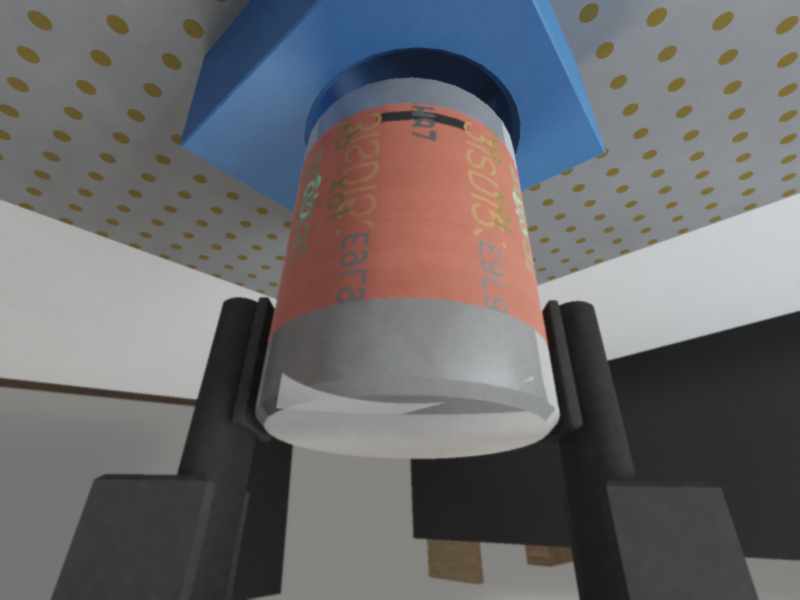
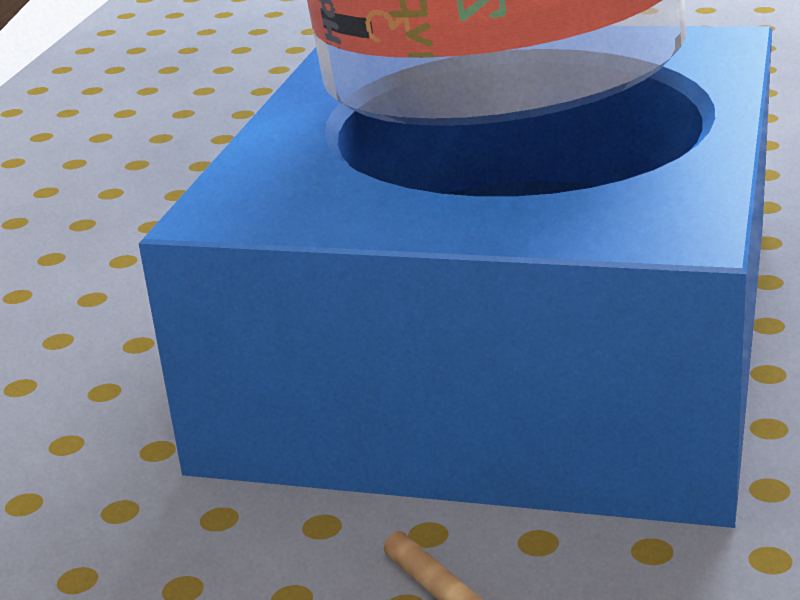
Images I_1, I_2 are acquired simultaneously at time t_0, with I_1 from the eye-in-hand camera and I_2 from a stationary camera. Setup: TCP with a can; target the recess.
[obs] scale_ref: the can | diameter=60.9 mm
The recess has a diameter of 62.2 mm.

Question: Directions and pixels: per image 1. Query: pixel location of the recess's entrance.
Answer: (412, 152)

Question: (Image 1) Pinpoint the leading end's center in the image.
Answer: (409, 172)

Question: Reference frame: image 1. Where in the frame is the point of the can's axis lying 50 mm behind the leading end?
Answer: (407, 319)

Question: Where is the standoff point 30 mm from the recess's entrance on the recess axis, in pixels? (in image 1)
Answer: (416, 230)

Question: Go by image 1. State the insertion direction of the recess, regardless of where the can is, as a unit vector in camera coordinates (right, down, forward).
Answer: [-0.03, -0.90, 0.43]

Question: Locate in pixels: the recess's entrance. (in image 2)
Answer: (517, 114)

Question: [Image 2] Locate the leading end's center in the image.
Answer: (503, 61)

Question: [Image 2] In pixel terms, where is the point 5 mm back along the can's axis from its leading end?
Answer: (499, 32)

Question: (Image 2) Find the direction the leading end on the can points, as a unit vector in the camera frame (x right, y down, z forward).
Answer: [0.16, 0.88, 0.45]

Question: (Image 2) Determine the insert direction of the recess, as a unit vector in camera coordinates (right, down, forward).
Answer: [0.08, 0.87, 0.48]

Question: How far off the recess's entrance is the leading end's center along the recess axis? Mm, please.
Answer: 9.5 mm

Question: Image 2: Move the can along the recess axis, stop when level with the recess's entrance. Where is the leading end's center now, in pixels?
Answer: (506, 114)

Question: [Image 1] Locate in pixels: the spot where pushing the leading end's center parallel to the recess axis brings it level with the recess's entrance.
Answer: (408, 148)

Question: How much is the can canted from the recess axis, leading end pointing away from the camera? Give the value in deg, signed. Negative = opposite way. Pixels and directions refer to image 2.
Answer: -1

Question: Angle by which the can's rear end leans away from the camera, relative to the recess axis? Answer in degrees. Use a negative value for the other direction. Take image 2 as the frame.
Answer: 1

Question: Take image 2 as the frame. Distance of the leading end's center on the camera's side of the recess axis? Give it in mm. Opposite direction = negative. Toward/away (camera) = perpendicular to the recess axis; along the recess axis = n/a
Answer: -0.3

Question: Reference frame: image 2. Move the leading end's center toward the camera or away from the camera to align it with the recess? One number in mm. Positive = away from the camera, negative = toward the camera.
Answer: -0.3

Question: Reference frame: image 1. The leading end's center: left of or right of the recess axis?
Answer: left

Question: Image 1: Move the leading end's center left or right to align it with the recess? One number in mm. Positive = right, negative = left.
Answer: 1.2
